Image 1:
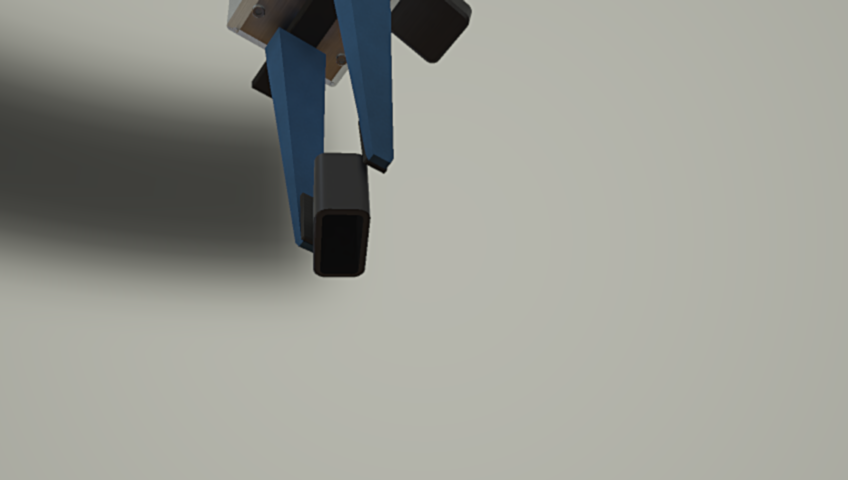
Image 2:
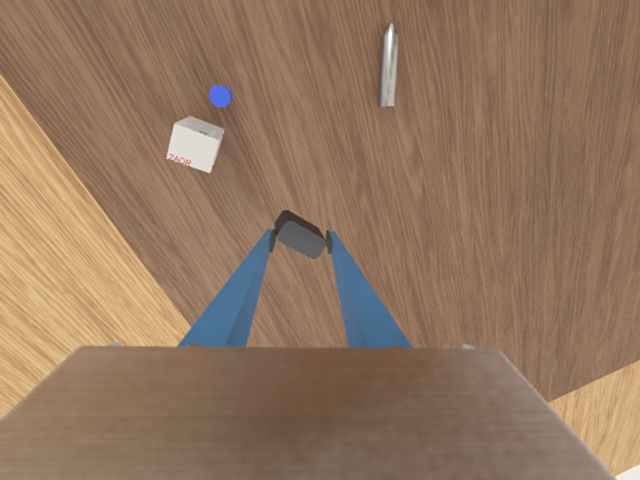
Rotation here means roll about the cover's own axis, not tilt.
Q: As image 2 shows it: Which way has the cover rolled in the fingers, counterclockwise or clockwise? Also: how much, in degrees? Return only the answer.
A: clockwise, 31°

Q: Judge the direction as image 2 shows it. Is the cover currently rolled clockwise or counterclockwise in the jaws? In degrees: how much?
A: clockwise, 31°

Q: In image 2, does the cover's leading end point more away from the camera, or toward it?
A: away

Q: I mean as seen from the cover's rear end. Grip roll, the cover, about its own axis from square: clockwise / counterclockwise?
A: clockwise

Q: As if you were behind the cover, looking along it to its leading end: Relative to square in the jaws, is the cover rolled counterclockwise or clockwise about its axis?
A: clockwise
